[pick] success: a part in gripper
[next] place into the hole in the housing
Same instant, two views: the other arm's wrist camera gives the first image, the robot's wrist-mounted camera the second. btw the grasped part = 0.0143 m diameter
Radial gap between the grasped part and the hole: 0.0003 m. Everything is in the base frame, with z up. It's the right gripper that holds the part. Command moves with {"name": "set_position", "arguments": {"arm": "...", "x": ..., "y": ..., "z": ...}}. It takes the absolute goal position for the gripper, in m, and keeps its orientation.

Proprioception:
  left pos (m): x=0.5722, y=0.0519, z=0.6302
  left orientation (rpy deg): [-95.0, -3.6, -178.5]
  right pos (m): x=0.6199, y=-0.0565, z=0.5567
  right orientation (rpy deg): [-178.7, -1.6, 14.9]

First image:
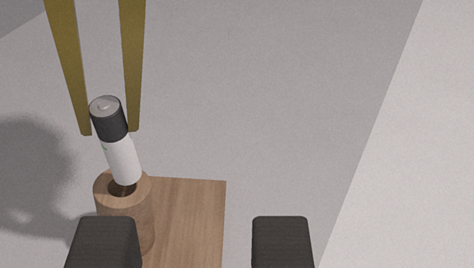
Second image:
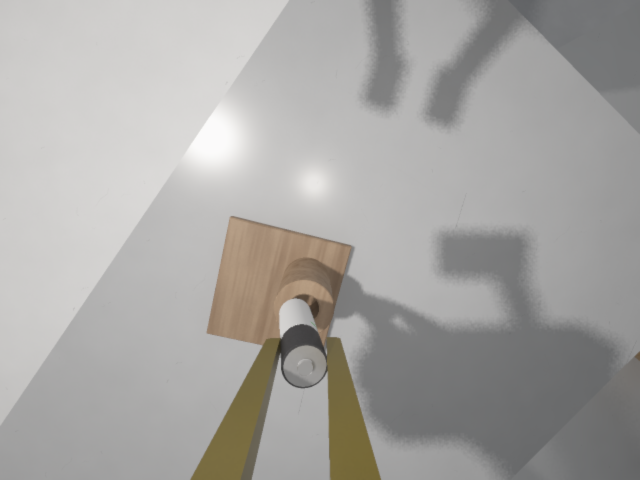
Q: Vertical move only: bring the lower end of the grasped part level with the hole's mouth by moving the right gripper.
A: {"name": "set_position", "arguments": {"arm": "right", "x": 0.6199, "y": -0.0565, "z": 0.5462}}

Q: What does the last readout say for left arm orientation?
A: [-95.0, -3.6, -178.5]

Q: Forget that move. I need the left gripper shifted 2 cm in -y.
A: {"name": "set_position", "arguments": {"arm": "left", "x": 0.5722, "y": 0.0319, "z": 0.6302}}
